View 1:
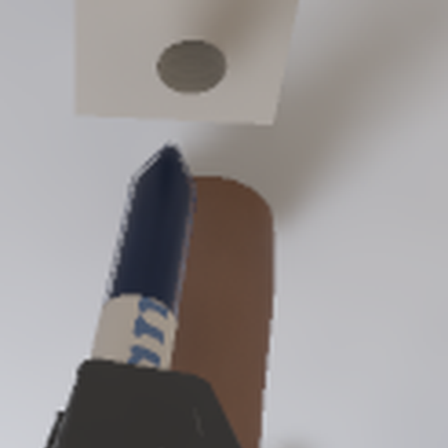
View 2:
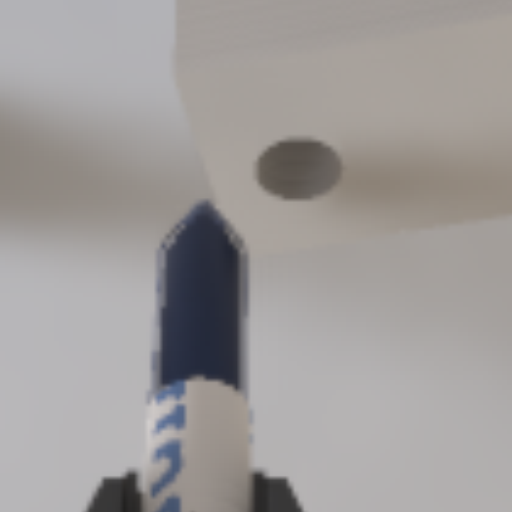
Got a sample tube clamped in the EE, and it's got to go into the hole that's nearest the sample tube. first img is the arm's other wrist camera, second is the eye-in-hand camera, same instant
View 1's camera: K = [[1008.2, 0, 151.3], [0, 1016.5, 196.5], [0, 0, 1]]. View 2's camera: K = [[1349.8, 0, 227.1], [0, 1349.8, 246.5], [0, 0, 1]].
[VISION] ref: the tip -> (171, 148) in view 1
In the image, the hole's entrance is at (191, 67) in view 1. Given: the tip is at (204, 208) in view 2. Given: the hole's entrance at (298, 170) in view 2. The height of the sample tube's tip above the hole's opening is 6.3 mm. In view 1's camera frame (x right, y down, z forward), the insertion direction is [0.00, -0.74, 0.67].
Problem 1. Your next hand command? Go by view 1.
Swing the sample tube's back end 8° to the right and 3° away from the viewer, pivoting on its tip. Move the sample tube 3.6 mm to the right and 11.3 mm toward the viewer. Then slide it straight in.
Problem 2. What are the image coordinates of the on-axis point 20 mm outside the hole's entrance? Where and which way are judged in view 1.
(195, 159)
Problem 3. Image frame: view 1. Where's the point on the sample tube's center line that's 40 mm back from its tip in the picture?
(132, 350)
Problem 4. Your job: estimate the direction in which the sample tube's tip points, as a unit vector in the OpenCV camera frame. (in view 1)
[0.15, -0.70, 0.70]
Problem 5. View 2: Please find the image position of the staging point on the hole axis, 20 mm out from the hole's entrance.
(305, 291)
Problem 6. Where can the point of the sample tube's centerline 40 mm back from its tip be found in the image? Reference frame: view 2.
(198, 451)
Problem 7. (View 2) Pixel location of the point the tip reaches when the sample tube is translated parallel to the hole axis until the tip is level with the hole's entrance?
(204, 172)
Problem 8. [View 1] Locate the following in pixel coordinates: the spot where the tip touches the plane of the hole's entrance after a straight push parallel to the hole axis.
(171, 120)
